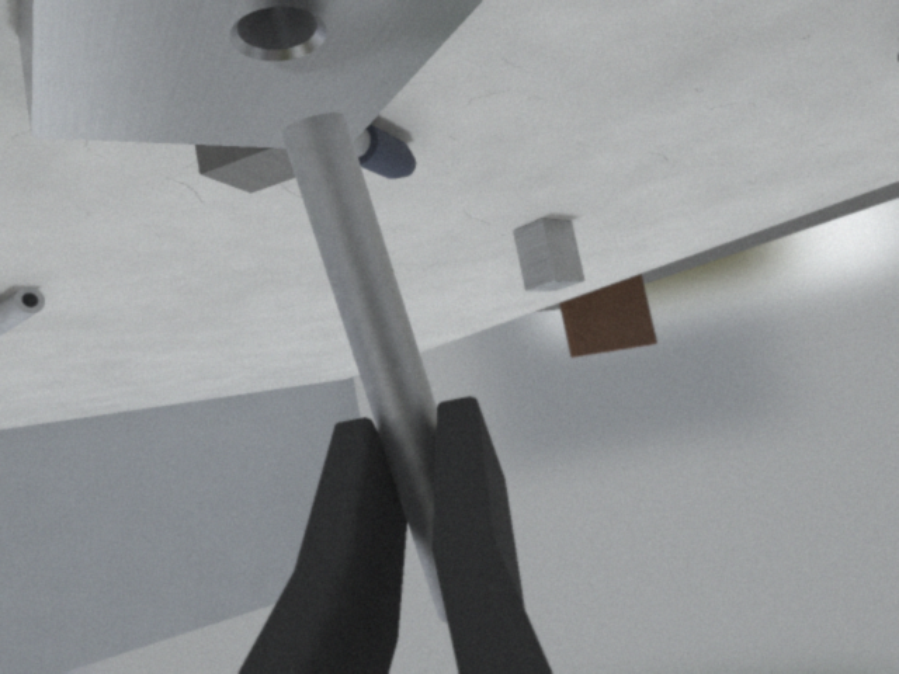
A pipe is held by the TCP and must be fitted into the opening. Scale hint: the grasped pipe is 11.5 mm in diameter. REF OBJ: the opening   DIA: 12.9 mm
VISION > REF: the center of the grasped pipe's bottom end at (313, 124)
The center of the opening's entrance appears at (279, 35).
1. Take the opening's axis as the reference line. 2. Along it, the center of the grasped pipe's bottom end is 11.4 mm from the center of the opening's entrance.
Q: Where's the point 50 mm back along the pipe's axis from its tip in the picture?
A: (399, 394)
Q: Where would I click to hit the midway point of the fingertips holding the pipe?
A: (422, 454)
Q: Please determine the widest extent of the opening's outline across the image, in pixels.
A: 80 px
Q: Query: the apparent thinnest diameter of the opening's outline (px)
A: 45 px
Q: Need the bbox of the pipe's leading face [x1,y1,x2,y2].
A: [281, 112, 344, 136]
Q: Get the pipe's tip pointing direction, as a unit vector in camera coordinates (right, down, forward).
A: [-0.30, -0.95, -0.09]
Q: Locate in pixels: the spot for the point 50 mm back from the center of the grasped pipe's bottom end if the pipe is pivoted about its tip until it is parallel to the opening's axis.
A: (364, 407)
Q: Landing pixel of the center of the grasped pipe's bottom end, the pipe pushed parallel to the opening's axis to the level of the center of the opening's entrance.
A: (302, 64)
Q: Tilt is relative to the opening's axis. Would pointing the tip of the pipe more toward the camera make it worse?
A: Yes
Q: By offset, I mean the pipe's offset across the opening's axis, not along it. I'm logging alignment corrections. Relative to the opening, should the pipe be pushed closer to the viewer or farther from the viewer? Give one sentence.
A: It should be pushed closer to the viewer.
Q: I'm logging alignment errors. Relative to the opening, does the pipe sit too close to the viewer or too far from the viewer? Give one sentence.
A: It sits too far from the viewer.
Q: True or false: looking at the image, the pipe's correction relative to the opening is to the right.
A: False
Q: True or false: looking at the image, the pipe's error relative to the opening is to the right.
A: True
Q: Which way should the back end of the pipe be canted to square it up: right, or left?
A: It should be canted left.
